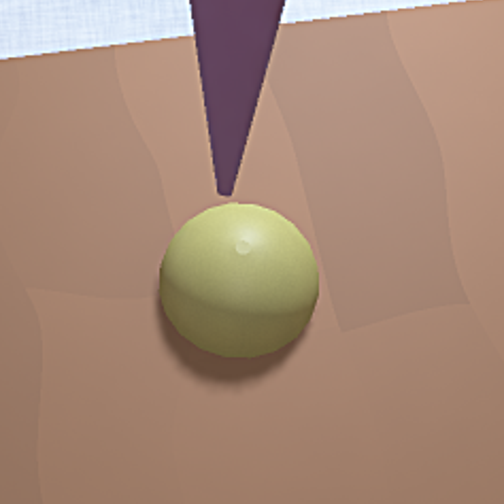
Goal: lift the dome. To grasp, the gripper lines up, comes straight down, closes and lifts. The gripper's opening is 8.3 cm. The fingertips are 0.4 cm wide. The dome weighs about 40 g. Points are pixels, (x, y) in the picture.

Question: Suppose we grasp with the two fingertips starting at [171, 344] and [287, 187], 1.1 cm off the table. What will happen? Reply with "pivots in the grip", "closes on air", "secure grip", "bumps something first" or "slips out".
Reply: secure grip
